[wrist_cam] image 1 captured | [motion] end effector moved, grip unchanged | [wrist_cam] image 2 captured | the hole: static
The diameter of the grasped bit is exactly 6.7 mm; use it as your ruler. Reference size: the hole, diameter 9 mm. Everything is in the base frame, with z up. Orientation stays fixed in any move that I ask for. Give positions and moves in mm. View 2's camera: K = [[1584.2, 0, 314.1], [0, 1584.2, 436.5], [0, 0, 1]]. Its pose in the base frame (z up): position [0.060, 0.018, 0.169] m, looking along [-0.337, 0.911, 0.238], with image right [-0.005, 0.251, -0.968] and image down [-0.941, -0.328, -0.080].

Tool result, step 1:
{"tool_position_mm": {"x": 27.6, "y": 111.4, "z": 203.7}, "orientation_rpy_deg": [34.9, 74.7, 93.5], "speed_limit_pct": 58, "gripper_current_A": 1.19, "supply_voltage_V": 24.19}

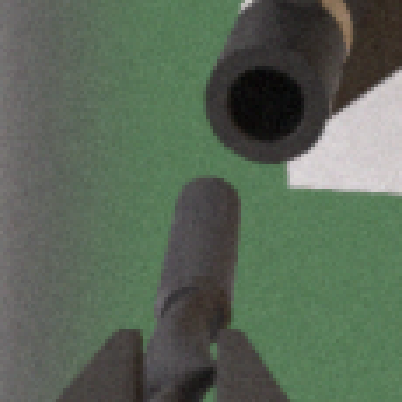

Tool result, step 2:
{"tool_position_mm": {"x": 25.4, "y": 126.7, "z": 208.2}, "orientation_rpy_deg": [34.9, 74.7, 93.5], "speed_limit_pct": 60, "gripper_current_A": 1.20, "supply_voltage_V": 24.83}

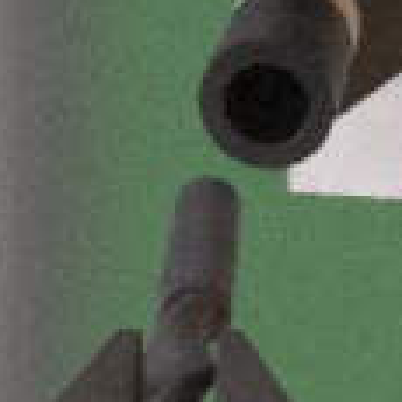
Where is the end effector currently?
{"x": 25.4, "y": 126.7, "z": 208.2}
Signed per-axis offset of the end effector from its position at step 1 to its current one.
{"x": -2.2, "y": 15.3, "z": 4.5}
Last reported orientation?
[34.9, 74.7, 93.5]
